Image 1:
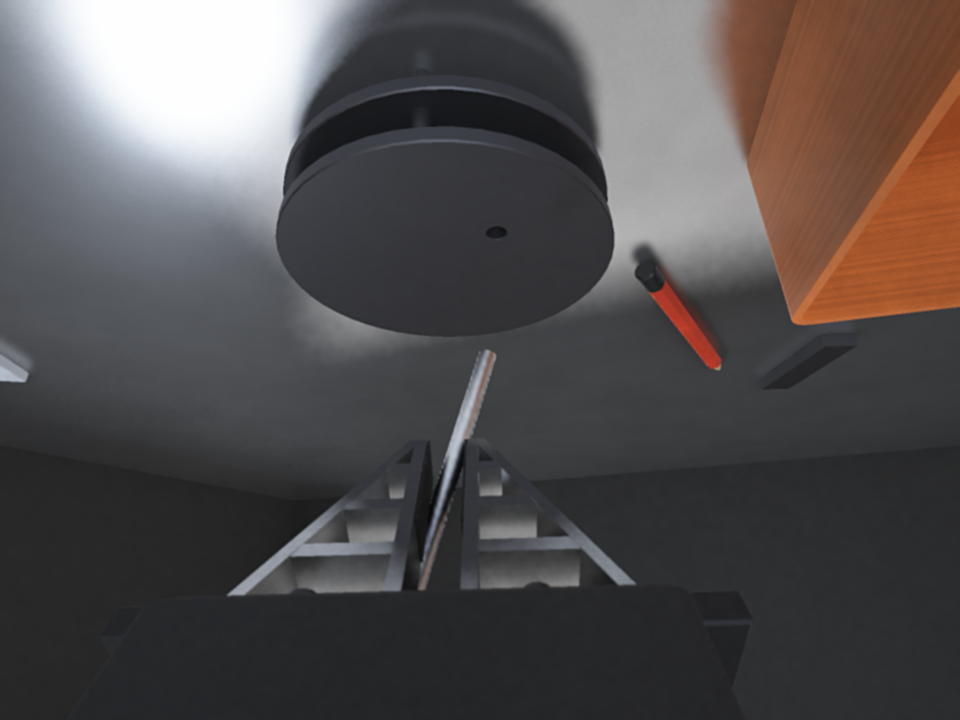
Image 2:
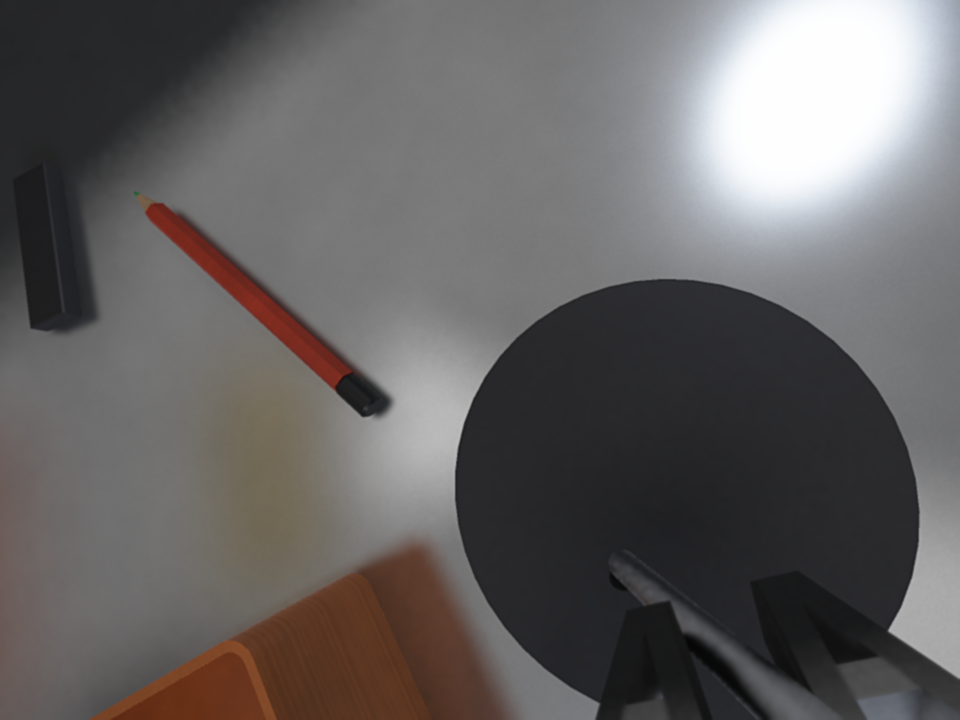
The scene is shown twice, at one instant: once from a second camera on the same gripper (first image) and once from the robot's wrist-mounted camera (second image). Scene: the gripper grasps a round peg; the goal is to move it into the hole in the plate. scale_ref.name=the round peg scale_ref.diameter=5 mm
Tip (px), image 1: (487, 354)
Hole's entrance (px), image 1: (496, 233)
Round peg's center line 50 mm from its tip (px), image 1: (432, 528)
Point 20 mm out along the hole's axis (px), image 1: (499, 293)
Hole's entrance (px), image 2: (622, 577)
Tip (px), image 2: (622, 563)
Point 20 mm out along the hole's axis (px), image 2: (622, 605)
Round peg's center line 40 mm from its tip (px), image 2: (748, 675)
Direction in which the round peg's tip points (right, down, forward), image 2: [-0.05, 0.11, 0.99]
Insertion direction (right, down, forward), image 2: [0.26, 0.12, 0.96]
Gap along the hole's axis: 33.5 mm
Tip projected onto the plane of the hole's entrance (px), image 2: (622, 528)
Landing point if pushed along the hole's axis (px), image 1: (484, 255)
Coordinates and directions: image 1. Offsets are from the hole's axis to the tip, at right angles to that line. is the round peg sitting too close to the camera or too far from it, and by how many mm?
too far from the camera, 10.8 mm
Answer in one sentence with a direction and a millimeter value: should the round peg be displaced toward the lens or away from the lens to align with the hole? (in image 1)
It should be displaced 10.8 mm toward the lens.
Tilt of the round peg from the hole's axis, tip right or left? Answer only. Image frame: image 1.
Right
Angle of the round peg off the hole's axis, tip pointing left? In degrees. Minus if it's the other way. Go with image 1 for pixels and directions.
-17
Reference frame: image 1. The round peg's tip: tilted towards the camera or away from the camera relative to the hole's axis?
Away
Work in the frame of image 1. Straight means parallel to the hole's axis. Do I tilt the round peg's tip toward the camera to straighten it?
Yes.
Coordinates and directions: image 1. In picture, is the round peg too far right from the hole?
No
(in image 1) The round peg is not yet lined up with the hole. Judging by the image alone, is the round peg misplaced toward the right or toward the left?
Toward the left
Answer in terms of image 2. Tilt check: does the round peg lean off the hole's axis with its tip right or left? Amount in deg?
Left, 18 degrees
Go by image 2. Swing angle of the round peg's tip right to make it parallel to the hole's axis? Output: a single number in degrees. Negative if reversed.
18
